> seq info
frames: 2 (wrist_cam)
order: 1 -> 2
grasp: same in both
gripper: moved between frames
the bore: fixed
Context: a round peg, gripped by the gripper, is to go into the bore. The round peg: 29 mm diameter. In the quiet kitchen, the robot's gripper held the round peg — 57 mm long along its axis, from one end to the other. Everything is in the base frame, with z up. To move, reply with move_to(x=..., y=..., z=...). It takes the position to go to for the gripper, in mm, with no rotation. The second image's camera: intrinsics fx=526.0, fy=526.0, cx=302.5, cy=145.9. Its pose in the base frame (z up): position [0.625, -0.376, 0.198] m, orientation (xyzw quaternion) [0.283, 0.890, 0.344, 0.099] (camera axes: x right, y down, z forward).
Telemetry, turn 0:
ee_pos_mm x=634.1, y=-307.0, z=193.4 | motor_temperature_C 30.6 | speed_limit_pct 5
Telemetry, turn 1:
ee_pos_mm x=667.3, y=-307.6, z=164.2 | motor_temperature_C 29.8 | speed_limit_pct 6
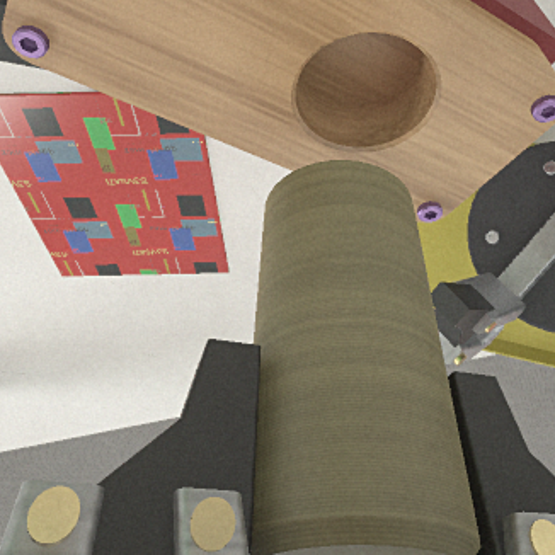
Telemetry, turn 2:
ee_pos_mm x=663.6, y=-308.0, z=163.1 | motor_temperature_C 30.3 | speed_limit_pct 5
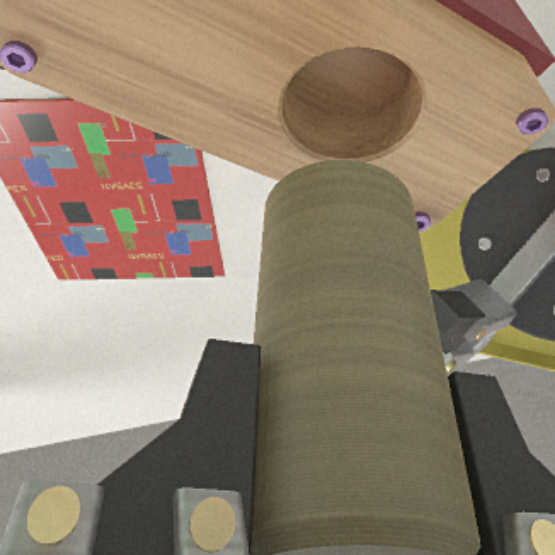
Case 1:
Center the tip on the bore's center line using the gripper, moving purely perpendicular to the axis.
move_to(x=654.5, y=-314.7, z=163.1)

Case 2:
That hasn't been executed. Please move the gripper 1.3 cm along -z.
move_to(x=663.6, y=-308.0, z=150.1)
